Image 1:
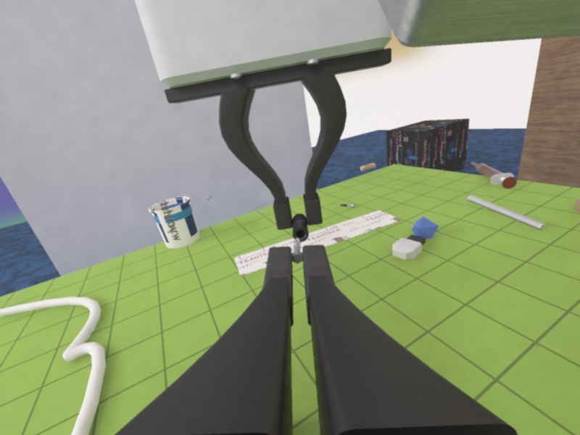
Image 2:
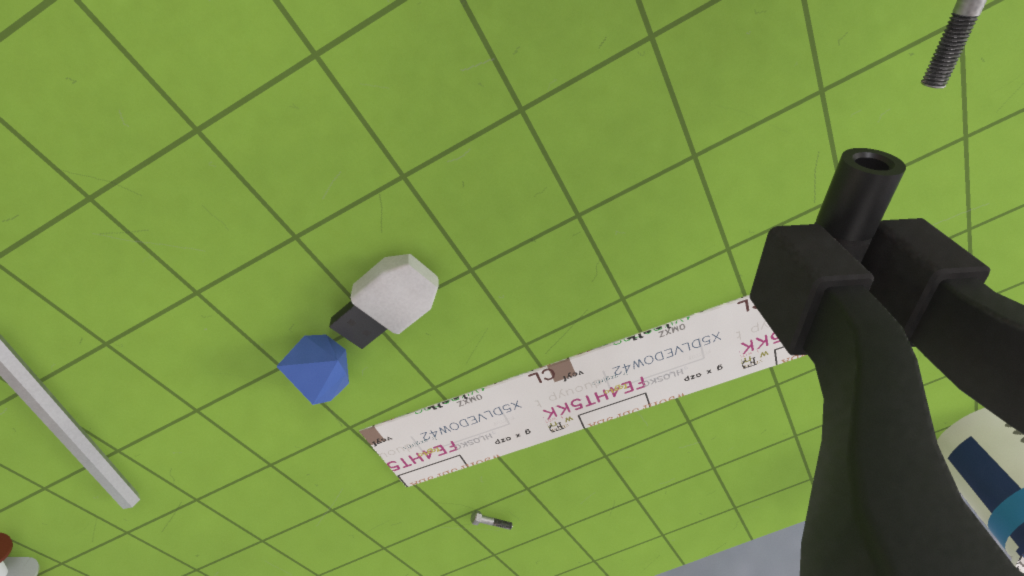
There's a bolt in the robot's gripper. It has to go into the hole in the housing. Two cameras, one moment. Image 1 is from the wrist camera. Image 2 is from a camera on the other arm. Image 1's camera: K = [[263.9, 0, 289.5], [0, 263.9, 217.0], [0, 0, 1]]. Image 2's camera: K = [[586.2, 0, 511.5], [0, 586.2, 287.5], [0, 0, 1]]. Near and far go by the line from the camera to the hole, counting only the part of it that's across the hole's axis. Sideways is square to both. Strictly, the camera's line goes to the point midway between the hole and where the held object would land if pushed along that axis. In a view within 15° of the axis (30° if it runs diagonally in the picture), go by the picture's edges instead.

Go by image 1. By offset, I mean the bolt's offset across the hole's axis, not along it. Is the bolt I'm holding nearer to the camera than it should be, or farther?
It's nearer than it should be.
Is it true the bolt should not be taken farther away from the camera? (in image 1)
No
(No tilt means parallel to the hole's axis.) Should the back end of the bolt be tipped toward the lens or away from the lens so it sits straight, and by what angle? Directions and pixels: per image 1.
Toward the lens, 2°
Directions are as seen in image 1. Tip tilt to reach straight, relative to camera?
2° away from the camera.
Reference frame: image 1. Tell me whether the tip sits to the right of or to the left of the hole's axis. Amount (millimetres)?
Left, 2 mm
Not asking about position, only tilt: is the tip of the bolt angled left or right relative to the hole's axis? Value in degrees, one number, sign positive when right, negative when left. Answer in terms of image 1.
1
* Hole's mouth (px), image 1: (300, 234)
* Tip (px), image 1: (297, 240)
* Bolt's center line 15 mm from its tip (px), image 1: (297, 256)
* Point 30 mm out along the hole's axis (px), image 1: (302, 262)
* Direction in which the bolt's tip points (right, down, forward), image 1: [0.03, -0.36, 0.93]
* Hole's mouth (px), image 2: (873, 161)
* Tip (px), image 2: (932, 84)
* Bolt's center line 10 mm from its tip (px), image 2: (971, 1)
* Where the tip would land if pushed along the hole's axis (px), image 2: (893, 168)
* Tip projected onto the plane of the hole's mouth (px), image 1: (296, 231)
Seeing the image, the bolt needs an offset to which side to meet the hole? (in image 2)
The left
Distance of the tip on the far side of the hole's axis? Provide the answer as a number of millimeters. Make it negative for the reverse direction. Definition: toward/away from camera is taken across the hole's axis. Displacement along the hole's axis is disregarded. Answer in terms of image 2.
-1
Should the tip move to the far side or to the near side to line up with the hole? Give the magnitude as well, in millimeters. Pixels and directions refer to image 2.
Far side, 1 mm
